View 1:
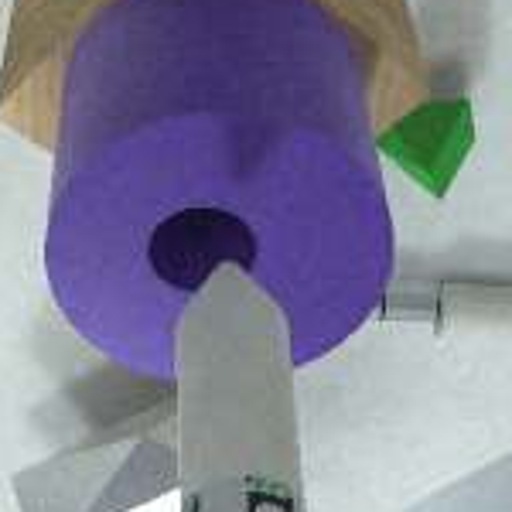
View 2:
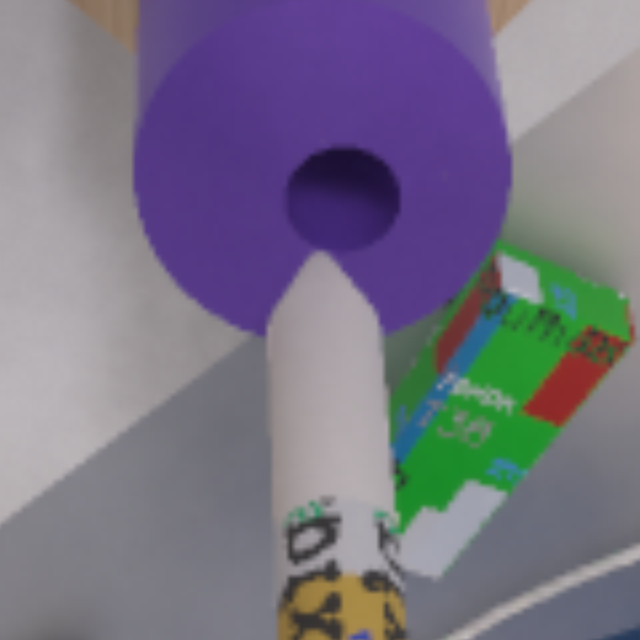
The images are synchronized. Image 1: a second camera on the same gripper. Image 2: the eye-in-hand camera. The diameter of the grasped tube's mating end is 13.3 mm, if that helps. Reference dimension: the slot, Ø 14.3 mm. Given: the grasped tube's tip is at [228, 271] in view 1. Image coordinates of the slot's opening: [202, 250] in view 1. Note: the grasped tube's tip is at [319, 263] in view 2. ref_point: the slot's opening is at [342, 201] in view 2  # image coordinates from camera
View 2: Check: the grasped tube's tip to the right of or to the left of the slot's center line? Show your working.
Tip at [319, 263], slot at [342, 201]
Gap along the axis ≈ 8.0 mm
Pushed straight in, it lands at [317, 219]
Its miss has a component of 26.7 px left
Scale that way ≈ 8.11 px/mm
Offset = 26.7 / 8.11 = 3.3 mm
Answer: left
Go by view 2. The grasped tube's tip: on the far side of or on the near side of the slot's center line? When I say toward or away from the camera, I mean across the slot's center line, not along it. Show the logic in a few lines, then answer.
View 2: tip at [319, 263], slot at [342, 201]
View 1: tip at [228, 271], slot at [202, 250]
Let g be the gap along the axis, d the offset away from view 2's camera, and s the offset to the right in view 2
s ≈ -3.3 mm
In view 2 it looks 6.5 mm out along the axis: 0.6 g + 0.8 d + 0.01 s = 6.5
In view 1 it looks 2.8 mm out along the axis: 0.59 g - 0.8 d + 0.04 s = 2.8
Solving: g = 8.0 mm, d = 2.2 mm
Answer: far side
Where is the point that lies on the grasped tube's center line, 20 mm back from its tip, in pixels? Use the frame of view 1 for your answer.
[234, 373]
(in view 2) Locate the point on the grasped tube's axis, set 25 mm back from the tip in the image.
[328, 415]
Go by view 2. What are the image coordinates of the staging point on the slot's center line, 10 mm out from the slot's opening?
[346, 257]
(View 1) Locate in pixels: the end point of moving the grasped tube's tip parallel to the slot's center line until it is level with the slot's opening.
[226, 235]
